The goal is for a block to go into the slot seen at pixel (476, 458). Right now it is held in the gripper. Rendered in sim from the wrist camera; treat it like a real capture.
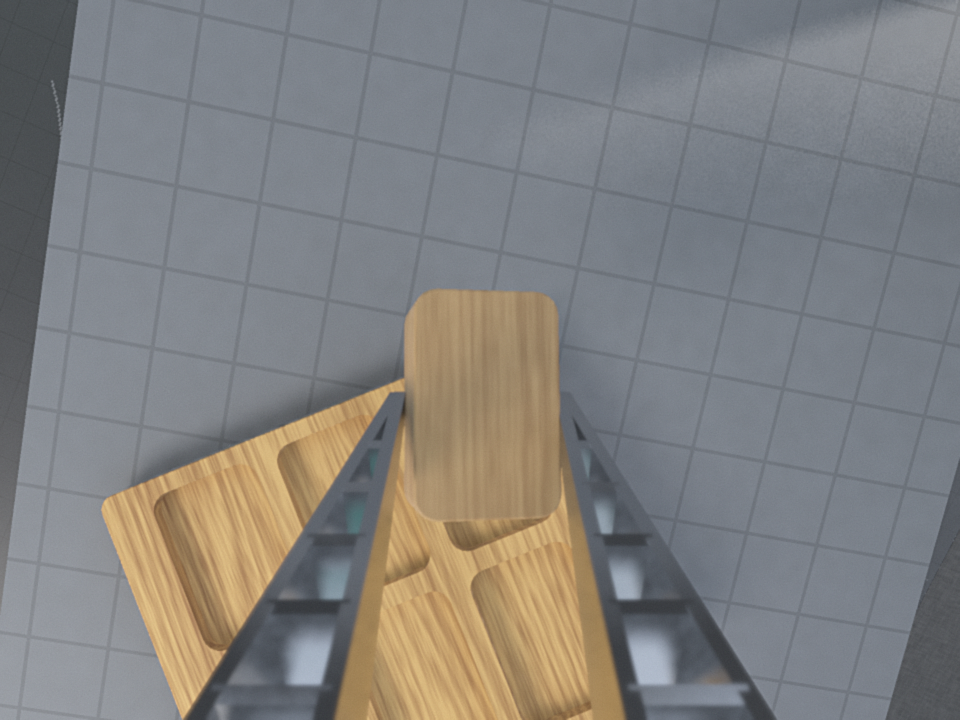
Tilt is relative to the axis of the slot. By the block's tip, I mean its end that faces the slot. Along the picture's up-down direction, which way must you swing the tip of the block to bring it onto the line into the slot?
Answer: Upward
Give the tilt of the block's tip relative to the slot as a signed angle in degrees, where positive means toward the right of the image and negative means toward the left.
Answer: -12°
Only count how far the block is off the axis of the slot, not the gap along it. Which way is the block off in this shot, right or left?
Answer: It's off to the left.
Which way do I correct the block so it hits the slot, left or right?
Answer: right
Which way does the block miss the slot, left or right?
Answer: left
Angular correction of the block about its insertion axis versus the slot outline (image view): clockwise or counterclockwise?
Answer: counterclockwise
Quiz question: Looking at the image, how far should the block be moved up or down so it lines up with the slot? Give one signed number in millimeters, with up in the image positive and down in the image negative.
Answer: -18.6 mm
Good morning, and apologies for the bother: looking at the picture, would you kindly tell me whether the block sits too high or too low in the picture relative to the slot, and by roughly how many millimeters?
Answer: Too high, by 18.6 mm
